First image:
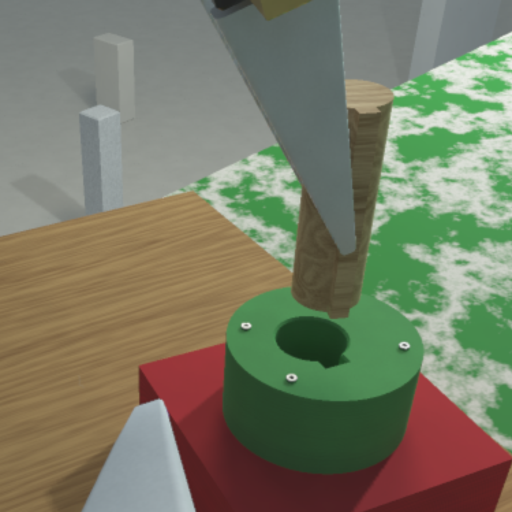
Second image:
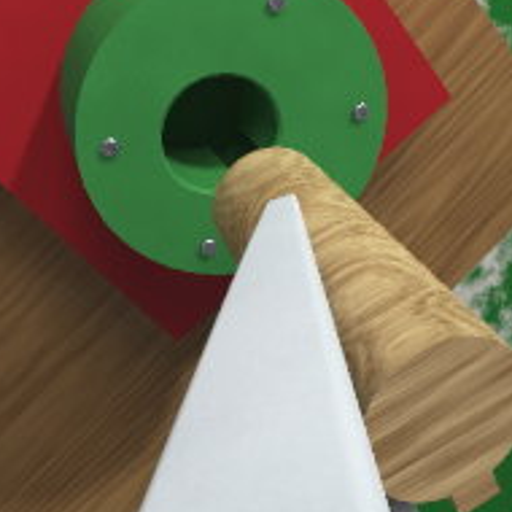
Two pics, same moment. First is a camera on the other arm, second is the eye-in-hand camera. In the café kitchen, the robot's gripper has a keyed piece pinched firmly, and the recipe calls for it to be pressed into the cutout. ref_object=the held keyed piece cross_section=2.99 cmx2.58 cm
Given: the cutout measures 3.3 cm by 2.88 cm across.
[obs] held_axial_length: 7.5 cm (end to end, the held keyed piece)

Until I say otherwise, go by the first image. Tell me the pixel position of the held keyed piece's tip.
(325, 292)

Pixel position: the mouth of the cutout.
(311, 337)

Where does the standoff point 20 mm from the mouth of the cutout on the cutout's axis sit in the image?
(317, 296)

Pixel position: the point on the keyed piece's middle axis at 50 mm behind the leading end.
(342, 167)

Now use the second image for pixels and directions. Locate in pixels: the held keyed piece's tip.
(269, 203)

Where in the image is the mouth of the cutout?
(222, 135)

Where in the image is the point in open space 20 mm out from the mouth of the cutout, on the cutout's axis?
(246, 163)

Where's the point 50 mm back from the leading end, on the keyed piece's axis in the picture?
(367, 323)

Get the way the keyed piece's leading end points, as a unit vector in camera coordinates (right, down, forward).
[-0.33, -0.31, 0.89]

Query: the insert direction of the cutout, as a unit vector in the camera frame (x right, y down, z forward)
[-0.33, -0.31, 0.89]

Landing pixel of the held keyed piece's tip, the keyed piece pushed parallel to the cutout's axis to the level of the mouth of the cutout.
(235, 162)

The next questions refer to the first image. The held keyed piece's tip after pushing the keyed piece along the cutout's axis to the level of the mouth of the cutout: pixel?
(317, 349)

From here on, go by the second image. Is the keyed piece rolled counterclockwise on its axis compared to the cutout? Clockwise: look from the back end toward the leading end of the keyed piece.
no

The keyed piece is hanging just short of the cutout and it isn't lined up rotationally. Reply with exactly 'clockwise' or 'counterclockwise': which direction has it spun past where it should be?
clockwise

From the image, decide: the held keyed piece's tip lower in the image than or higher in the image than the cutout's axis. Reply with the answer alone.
lower

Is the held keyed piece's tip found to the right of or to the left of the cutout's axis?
right
